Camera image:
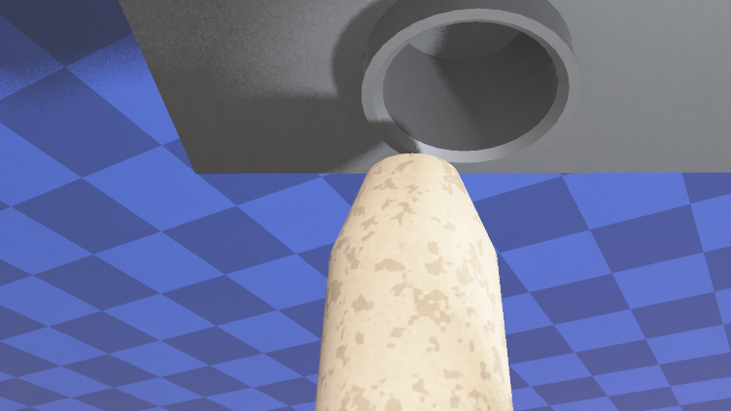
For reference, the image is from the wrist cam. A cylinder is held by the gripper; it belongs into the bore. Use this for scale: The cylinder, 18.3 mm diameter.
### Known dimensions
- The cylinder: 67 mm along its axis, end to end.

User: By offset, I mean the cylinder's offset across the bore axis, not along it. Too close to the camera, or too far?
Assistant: Too far.
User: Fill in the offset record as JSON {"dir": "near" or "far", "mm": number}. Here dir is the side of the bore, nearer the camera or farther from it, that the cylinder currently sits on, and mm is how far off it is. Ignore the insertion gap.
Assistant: {"dir": "far", "mm": 7.5}
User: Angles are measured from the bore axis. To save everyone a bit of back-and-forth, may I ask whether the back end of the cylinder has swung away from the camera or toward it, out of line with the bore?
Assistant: Away
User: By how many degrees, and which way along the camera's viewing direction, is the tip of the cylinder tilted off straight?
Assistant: 1.9° toward the camera
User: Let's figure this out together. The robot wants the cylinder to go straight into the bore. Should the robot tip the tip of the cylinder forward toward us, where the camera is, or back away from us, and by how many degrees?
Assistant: Back away from us, 1.9 degrees.
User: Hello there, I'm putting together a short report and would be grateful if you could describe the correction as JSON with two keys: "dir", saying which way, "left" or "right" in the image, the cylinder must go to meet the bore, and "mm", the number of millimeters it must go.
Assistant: {"dir": "right", "mm": 7.3}
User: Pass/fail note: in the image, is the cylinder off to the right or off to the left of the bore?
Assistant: Off to the left
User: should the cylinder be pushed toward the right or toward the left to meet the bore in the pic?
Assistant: toward the right
